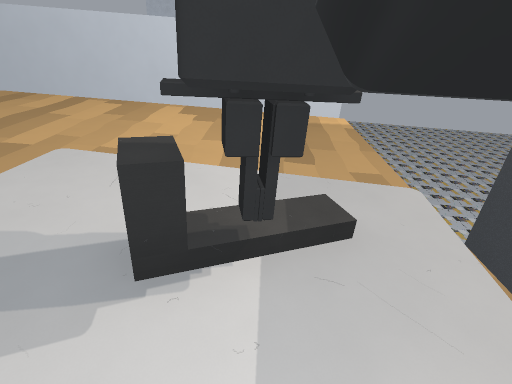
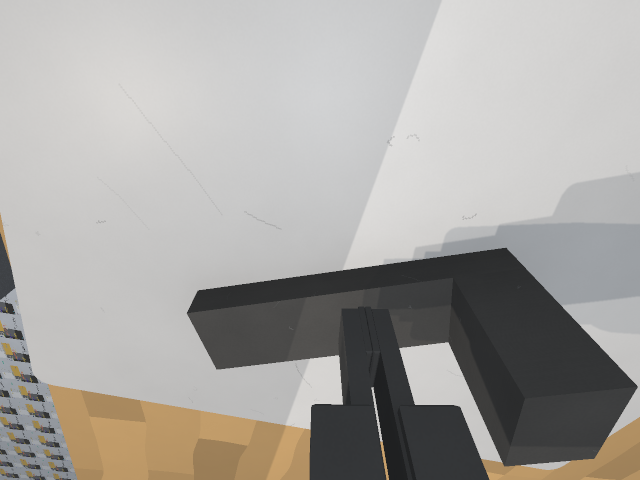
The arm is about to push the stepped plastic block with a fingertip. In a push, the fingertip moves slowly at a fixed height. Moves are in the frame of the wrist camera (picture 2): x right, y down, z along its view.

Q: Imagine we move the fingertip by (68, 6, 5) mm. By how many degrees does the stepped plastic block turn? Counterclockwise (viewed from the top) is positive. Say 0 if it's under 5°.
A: -11

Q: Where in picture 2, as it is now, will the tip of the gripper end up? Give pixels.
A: (524, 336)

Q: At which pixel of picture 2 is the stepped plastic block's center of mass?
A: (409, 328)

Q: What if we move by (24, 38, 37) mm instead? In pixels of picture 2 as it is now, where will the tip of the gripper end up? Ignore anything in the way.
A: (398, 377)

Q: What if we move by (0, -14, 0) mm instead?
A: (361, 288)

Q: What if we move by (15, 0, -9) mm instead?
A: (405, 330)

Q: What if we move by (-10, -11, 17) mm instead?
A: (334, 289)
